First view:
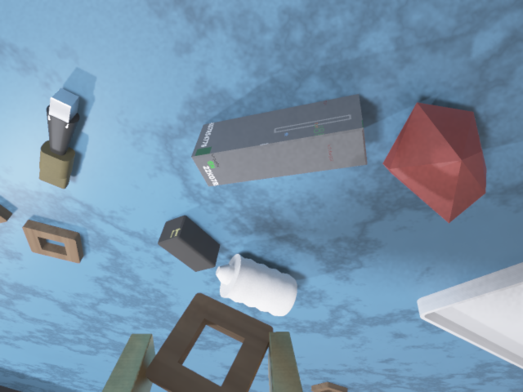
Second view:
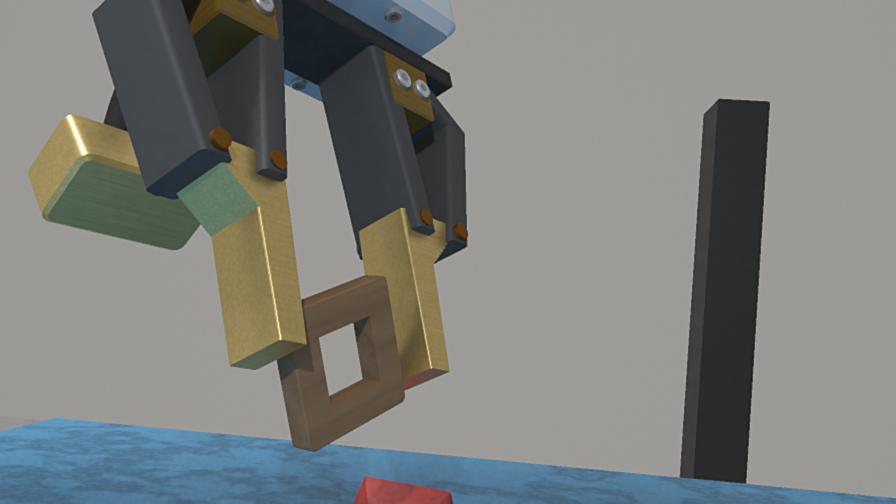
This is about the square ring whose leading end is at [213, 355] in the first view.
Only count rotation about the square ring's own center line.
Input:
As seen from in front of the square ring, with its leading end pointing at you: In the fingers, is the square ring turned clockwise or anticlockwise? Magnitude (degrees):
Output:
anticlockwise, 27 degrees
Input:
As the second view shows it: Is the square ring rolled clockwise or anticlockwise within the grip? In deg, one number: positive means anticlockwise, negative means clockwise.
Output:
27
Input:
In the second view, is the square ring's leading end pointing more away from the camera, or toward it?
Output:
toward
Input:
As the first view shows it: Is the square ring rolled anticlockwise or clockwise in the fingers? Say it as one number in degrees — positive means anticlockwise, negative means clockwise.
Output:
-27
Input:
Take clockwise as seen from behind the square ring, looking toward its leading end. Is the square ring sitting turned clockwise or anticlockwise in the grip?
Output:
clockwise
